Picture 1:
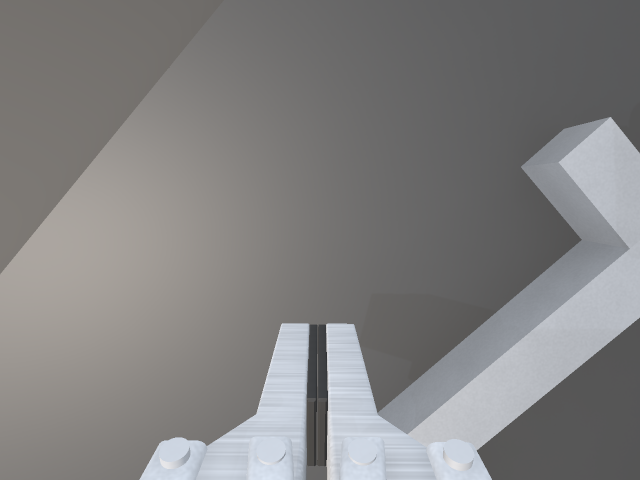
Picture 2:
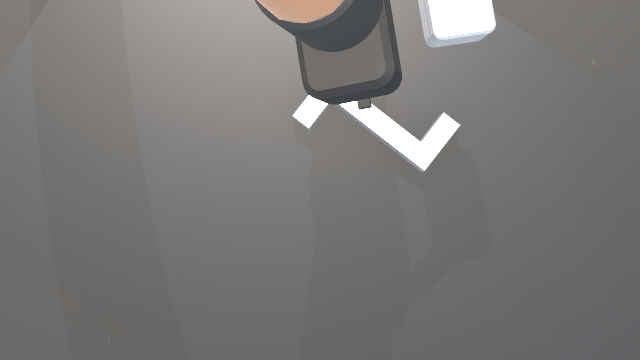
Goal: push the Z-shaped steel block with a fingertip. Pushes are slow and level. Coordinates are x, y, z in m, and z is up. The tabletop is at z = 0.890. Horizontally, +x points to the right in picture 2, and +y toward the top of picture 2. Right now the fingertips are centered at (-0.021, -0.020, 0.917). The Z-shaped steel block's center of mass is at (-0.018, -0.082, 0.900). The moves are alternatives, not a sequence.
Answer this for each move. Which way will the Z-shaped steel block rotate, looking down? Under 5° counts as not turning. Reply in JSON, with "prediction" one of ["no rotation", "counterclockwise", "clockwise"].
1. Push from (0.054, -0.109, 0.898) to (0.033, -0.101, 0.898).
{"prediction": "no rotation"}
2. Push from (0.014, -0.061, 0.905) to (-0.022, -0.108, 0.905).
{"prediction": "clockwise"}
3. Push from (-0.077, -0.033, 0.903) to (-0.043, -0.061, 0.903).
{"prediction": "no rotation"}
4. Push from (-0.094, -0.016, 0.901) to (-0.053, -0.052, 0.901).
{"prediction": "no rotation"}
